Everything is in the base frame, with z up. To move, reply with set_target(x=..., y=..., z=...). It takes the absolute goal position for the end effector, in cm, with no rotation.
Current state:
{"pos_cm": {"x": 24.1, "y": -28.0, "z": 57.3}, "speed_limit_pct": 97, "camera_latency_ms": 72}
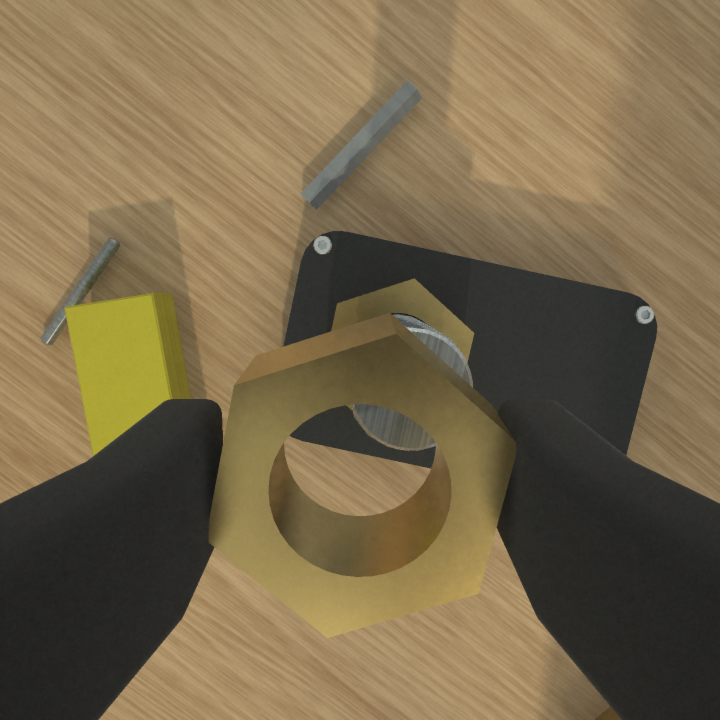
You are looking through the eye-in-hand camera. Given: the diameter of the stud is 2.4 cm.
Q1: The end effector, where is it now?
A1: {"x": 24.1, "y": -28.0, "z": 57.3}

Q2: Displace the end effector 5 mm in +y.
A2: set_target(x=24.1, y=-27.5, z=57.3)
